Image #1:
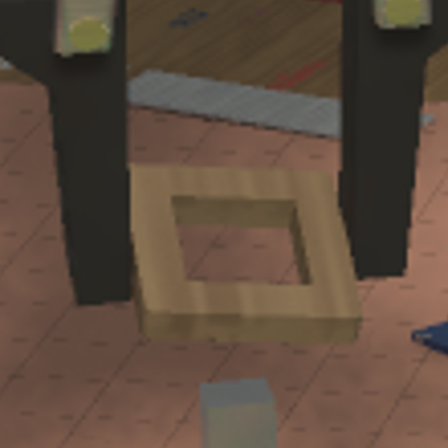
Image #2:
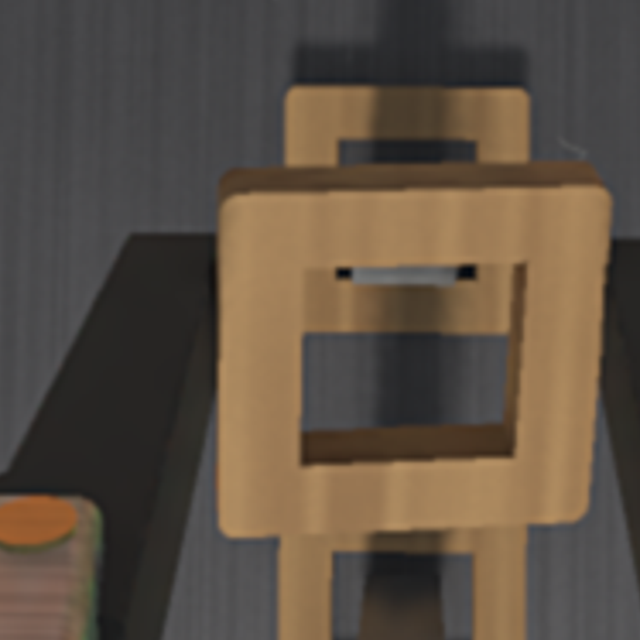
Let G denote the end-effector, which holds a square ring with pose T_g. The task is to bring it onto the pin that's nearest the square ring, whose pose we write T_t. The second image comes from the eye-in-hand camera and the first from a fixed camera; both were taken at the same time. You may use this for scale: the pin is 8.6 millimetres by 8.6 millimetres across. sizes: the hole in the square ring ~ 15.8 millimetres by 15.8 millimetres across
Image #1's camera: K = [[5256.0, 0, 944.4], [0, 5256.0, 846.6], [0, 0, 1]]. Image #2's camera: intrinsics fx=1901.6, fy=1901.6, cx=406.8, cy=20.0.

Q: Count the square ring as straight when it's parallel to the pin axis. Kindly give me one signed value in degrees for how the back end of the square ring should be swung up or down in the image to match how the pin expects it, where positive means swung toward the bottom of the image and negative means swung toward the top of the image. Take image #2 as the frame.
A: -22.9°

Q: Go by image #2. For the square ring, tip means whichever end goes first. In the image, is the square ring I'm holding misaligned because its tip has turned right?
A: No

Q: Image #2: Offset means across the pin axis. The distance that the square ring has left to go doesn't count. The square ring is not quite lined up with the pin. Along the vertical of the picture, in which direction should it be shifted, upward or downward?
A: Upward

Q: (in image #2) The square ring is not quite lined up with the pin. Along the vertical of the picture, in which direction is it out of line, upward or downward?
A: Downward

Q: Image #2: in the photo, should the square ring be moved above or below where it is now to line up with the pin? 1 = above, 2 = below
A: 1
